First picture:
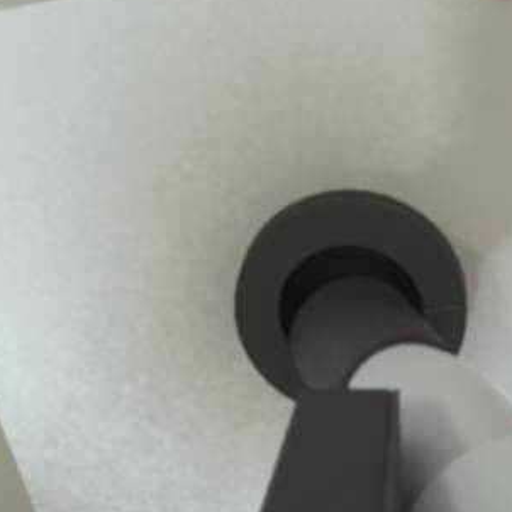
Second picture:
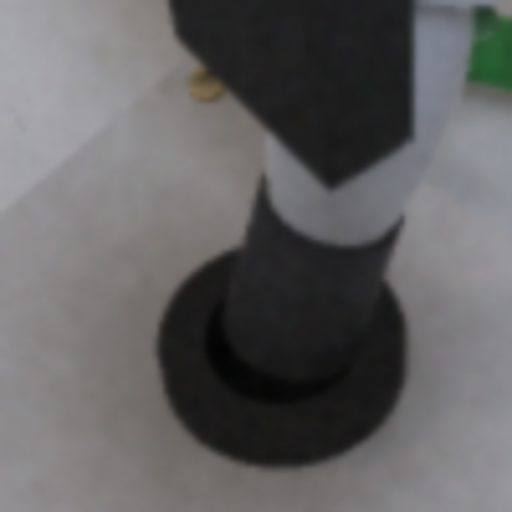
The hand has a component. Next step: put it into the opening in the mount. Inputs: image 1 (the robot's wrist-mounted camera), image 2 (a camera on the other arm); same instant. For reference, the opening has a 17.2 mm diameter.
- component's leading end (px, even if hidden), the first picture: (351, 334)
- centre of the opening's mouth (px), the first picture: (351, 313)
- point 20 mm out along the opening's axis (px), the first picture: (341, 384)
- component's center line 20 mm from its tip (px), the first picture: (406, 404)
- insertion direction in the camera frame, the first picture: [-0.08, -0.47, 0.88]
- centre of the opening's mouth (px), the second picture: (282, 337)
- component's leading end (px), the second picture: (290, 333)
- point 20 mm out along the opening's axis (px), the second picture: (269, 226)
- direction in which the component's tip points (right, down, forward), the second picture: [-0.27, 0.69, 0.67]
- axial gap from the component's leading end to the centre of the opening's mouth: 2.6 mm
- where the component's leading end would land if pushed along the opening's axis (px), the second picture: (291, 346)
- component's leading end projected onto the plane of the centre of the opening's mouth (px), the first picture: (352, 326)
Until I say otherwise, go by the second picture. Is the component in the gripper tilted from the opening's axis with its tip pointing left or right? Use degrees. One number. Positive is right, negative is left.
-17
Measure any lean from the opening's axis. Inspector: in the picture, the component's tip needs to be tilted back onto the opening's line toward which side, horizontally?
Right
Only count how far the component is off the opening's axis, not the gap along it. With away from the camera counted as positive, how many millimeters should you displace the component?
1.3 mm
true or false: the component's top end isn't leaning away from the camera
false
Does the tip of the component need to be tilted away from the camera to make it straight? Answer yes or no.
yes
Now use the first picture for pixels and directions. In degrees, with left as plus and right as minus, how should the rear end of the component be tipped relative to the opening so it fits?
+20°
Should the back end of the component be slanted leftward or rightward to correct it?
It should be slanted leftward.
